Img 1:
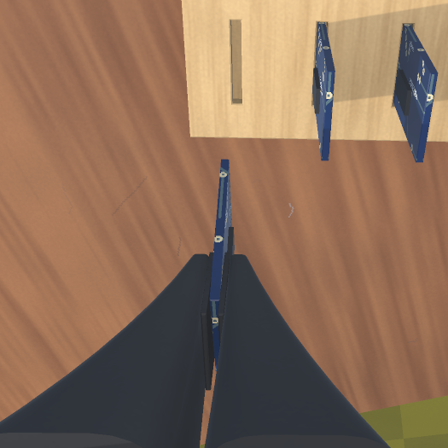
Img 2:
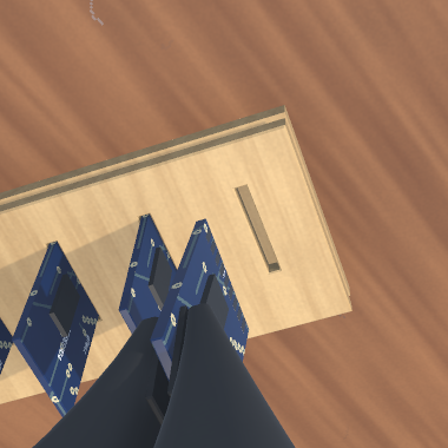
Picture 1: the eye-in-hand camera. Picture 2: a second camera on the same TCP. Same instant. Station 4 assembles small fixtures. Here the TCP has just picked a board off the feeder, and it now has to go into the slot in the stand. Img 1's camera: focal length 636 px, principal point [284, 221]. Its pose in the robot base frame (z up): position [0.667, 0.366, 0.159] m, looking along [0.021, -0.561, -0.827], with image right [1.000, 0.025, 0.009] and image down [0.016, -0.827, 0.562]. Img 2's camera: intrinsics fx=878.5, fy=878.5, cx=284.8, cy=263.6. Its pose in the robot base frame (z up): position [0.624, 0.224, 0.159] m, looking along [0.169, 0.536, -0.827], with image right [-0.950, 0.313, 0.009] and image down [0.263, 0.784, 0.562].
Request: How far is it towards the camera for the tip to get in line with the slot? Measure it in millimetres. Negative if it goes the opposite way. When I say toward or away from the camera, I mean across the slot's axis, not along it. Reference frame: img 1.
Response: +15.1
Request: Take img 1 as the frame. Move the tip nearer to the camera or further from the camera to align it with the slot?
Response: nearer
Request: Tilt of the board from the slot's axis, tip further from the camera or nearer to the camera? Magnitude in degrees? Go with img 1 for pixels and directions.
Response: nearer, 9 degrees
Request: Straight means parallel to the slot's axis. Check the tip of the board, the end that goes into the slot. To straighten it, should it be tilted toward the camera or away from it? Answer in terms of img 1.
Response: Away from it
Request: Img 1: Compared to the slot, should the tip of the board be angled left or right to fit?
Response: Right.
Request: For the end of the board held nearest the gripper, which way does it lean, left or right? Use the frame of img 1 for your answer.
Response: right
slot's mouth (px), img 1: [236, 63]
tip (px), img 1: [226, 196]
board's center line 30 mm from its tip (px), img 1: [219, 310]
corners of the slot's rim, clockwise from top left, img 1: [230, 20], [241, 20], [242, 104], [232, 104]
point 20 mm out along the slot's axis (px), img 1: [231, 96]
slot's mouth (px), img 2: [257, 231]
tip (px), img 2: [223, 276]
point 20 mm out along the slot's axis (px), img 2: [255, 289]
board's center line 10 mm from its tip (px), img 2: [215, 306]
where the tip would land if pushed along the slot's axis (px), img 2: [233, 166]
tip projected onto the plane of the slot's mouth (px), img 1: [236, 121]
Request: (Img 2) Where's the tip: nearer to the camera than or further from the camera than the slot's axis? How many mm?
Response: nearer, 14.2 mm
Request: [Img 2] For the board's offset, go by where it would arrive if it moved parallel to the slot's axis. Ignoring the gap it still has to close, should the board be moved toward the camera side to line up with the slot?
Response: No
